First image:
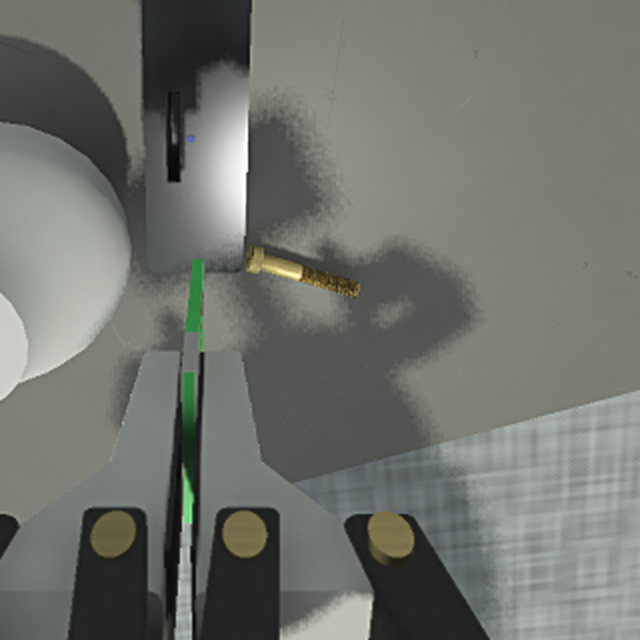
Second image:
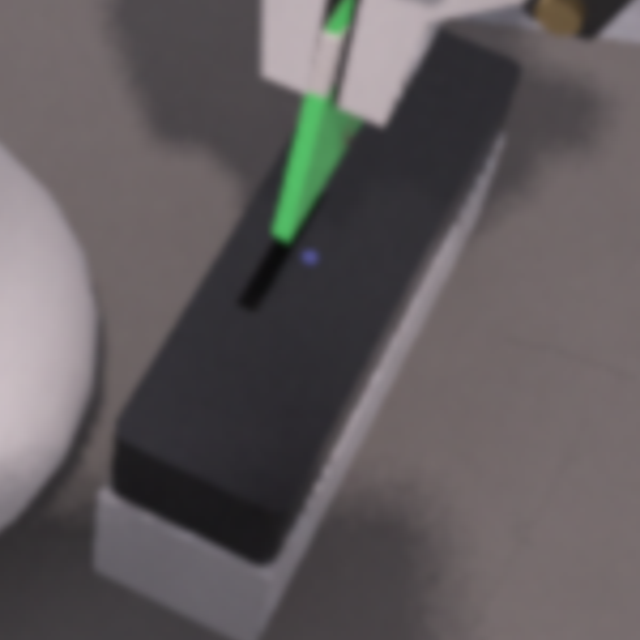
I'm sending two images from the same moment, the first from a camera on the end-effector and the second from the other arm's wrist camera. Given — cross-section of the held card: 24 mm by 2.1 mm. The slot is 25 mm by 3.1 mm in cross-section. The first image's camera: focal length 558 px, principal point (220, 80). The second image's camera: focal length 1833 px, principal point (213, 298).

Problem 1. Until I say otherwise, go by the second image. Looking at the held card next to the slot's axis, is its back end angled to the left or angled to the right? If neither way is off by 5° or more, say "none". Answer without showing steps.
none
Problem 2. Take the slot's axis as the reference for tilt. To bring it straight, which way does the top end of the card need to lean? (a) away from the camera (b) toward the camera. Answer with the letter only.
b
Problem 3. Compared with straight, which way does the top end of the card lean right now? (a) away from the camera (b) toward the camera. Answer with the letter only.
a
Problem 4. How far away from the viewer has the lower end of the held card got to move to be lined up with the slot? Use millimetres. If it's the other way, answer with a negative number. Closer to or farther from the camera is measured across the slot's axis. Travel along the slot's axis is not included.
21
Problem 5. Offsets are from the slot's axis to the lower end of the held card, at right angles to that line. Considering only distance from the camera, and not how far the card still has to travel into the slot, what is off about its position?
It is too close to the camera
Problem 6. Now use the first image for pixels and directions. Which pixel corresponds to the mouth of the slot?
(173, 138)
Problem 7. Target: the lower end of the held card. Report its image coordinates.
(198, 316)
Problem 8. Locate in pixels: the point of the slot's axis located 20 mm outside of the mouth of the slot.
(166, 171)
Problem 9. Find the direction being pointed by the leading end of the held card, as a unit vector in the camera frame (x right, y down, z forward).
[0.00, -0.16, 0.99]
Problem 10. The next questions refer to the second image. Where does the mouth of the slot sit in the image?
(281, 245)
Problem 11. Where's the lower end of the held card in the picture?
(319, 175)
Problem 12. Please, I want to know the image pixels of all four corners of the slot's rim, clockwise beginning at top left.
(307, 182), (325, 190), (254, 311), (235, 302)
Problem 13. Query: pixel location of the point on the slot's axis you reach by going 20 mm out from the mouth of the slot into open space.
(298, 162)
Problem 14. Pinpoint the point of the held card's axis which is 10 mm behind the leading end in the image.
(334, 116)
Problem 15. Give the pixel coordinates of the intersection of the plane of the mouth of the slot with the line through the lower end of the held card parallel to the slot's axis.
(277, 365)
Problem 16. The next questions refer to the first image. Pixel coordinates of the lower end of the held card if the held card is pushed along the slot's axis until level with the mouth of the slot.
(204, 204)
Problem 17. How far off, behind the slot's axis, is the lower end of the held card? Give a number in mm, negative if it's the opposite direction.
18
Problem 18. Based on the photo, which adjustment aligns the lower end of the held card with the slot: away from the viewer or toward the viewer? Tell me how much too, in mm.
toward, 18 mm
